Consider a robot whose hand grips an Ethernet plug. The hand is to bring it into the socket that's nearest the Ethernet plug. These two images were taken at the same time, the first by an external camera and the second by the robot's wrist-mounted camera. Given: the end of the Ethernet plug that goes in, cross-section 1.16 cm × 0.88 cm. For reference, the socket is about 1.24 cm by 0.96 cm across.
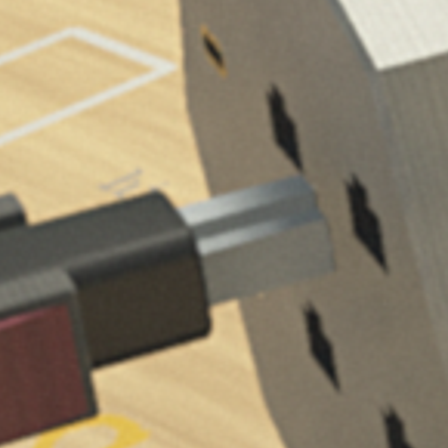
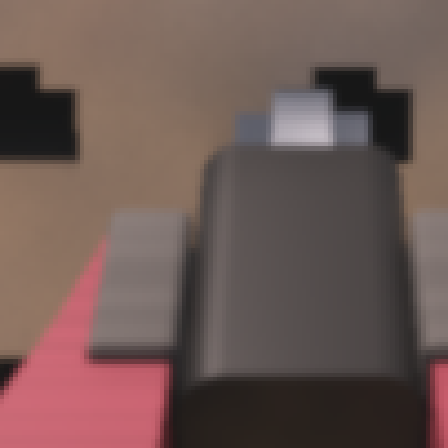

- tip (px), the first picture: (316, 225)
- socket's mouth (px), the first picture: (366, 226)
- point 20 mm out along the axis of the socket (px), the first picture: (194, 275)
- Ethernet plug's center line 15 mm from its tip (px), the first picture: (188, 261)
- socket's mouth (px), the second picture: (344, 126)
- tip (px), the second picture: (301, 146)
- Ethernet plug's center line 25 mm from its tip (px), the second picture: (301, 271)
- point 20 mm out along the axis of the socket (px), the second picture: (348, 219)
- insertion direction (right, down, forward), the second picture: [-0.03, -0.40, 0.92]
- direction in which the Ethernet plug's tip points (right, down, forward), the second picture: [-0.03, -0.40, 0.92]
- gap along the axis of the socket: 5 mm
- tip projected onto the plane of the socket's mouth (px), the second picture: (301, 126)
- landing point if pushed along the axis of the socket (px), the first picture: (355, 214)
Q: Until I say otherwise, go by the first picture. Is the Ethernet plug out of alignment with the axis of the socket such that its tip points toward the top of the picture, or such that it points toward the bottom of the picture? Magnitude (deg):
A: 0 degrees
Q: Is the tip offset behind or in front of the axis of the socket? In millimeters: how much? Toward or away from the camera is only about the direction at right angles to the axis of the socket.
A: 4 mm behind
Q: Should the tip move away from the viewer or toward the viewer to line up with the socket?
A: toward
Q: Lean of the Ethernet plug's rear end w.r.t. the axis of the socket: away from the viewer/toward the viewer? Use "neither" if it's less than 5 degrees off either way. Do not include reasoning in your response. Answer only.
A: neither
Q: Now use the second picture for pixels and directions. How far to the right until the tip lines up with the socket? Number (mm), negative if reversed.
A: +4
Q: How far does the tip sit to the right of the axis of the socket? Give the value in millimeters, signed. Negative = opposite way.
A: -4
